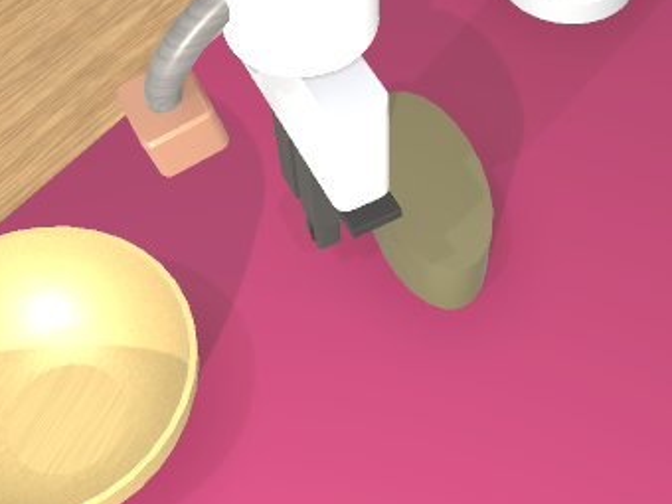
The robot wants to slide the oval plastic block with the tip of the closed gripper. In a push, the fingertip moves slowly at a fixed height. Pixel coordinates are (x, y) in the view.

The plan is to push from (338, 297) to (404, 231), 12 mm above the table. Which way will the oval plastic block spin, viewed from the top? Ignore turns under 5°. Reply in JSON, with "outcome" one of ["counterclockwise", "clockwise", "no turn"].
{"outcome": "no turn"}
